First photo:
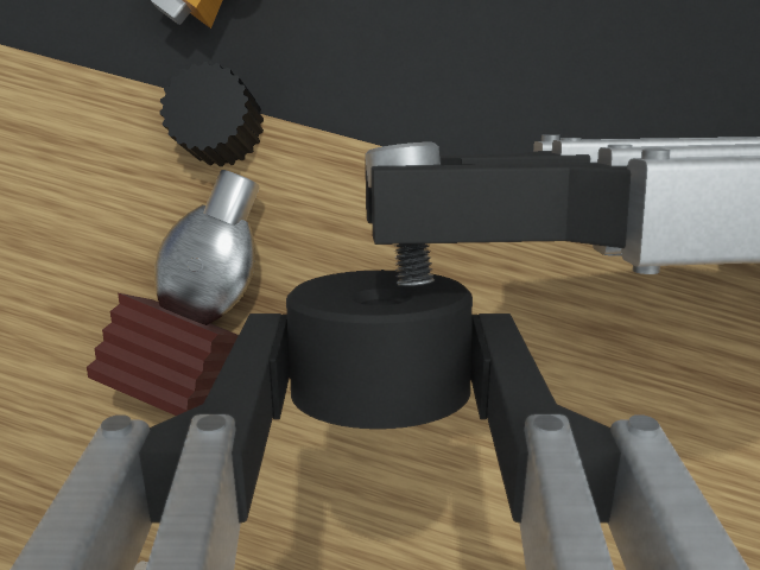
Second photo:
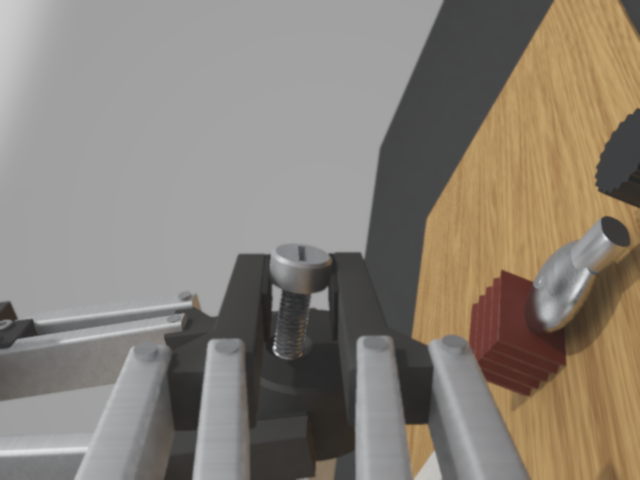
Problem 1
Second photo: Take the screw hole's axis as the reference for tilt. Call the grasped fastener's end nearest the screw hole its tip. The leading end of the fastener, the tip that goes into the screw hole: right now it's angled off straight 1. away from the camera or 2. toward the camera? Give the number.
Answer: 2
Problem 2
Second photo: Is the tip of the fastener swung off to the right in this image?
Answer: No.
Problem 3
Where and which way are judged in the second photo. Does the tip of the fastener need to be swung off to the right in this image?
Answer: Yes.
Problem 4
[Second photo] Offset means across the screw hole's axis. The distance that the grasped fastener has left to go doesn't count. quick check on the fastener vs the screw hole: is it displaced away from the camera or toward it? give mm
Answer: toward the camera, 7.2 mm
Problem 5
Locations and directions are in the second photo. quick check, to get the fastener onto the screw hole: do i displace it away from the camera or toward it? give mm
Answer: away from the camera, 7.2 mm
